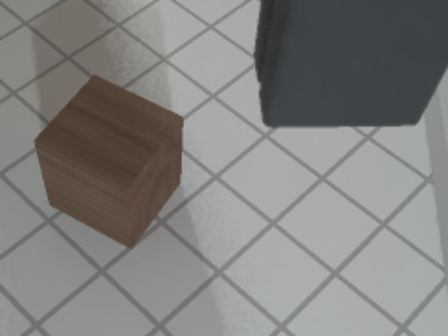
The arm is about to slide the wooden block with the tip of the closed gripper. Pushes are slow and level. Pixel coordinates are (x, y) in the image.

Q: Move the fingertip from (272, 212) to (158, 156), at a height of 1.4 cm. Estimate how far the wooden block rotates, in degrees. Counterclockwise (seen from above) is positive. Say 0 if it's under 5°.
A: 36
